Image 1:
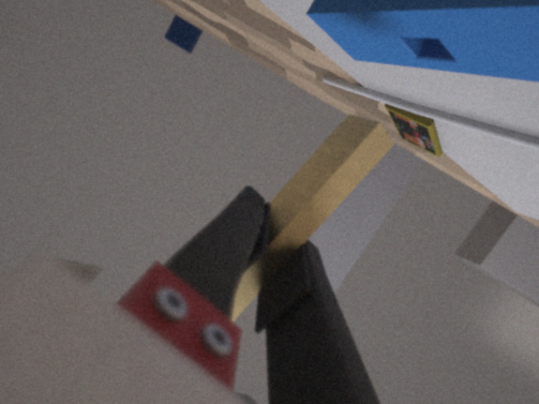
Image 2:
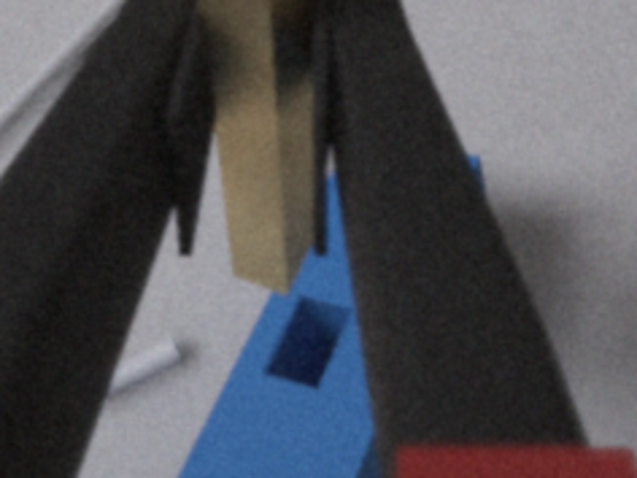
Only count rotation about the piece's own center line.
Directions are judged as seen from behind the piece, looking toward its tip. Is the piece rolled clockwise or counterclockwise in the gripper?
clockwise
